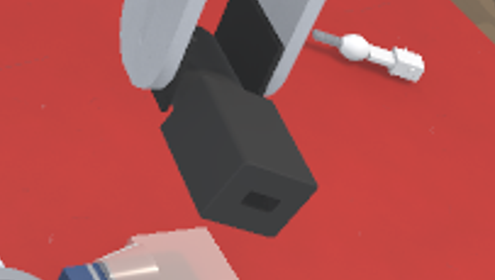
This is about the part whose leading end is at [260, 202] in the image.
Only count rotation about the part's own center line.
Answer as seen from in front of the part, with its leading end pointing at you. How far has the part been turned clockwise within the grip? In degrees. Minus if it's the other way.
17

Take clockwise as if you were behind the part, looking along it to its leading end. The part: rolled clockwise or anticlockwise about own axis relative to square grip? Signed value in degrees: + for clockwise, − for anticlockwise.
-17
